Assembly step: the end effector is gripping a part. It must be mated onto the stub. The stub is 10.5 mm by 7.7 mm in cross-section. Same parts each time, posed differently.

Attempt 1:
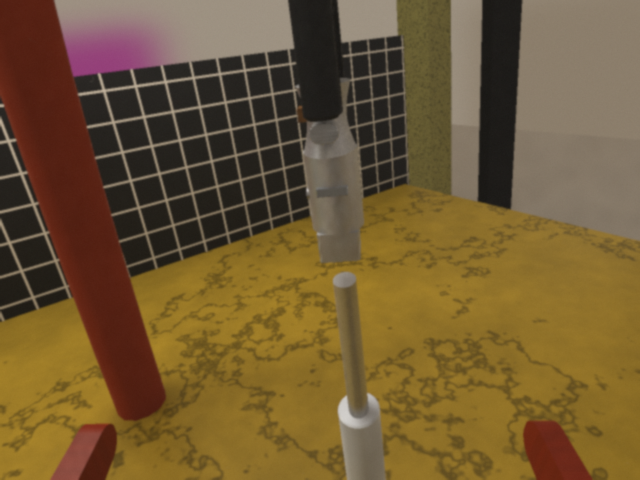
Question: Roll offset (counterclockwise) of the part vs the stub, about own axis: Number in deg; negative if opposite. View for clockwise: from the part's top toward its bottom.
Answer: 0

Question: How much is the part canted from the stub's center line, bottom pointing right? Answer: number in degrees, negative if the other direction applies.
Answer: 0

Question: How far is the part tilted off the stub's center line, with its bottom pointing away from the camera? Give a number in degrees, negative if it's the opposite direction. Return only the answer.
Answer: 0

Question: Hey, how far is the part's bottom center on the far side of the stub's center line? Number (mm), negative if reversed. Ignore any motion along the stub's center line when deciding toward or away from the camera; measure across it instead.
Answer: 0.0

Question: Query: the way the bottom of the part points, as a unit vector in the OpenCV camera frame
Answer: [0.12, 0.91, 0.39]

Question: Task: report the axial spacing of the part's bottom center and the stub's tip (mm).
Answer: 10.2 mm

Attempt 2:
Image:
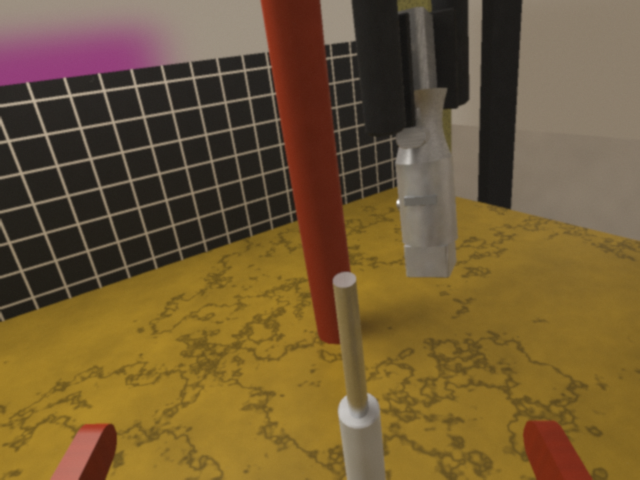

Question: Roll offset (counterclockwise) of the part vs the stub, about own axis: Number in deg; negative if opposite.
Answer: -18

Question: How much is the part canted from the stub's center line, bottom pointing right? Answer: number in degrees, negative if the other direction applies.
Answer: 2

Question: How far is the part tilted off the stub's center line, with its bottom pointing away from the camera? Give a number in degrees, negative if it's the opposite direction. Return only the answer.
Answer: -10

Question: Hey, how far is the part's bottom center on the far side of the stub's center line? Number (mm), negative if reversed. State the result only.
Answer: -6.3

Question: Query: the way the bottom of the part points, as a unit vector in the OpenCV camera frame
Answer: [0.13, 0.96, 0.23]

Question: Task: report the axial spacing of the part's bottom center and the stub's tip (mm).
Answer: 5.3 mm

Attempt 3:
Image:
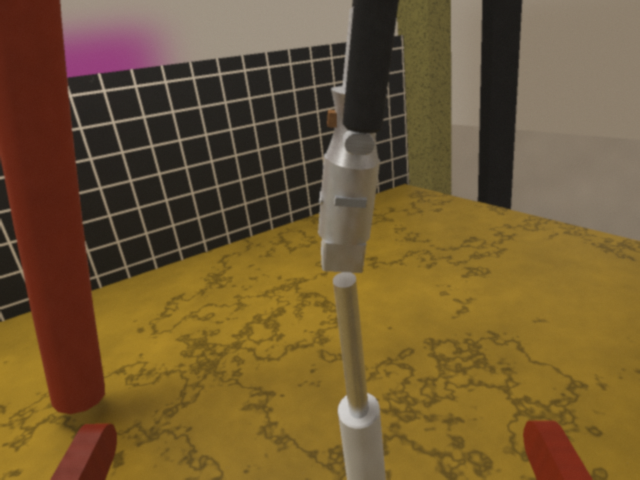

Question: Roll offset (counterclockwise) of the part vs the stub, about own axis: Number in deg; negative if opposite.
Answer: 6

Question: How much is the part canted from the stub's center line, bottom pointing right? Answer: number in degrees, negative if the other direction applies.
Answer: -11

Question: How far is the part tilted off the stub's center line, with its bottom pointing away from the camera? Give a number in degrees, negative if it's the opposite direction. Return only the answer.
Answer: 1

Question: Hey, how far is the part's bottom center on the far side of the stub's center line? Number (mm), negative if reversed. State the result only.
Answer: -2.5

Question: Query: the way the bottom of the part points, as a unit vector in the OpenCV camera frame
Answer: [-0.08, 0.91, 0.41]

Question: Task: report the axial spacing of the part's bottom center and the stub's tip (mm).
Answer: 8.0 mm
